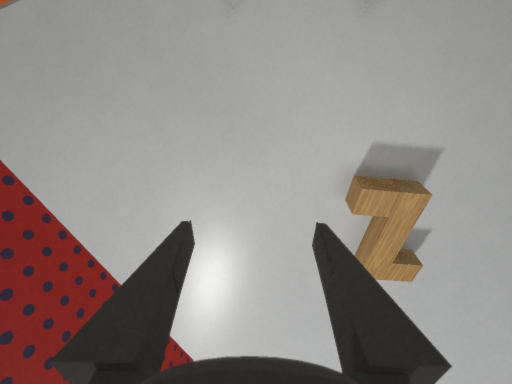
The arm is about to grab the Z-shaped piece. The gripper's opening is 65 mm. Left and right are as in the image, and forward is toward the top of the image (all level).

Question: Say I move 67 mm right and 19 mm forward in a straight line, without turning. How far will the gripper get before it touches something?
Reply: All the way
